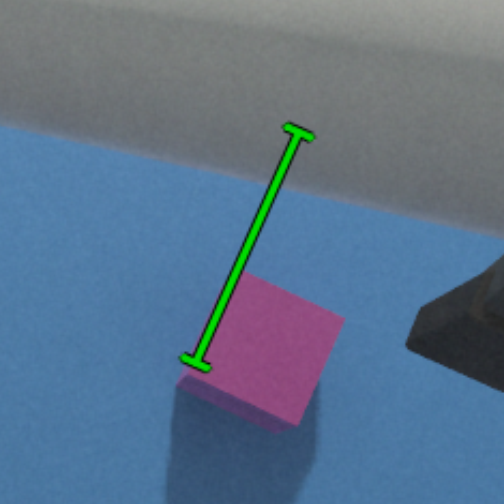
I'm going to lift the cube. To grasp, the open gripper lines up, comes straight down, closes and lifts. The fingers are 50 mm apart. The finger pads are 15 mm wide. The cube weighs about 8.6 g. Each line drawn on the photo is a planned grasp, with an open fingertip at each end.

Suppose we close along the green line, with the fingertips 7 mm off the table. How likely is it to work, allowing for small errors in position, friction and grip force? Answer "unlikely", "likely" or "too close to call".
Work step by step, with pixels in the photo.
Open fingertips: (195, 363) and (298, 132)
Way in: a finger hits the cube at (246, 380).
Answer: unlikely
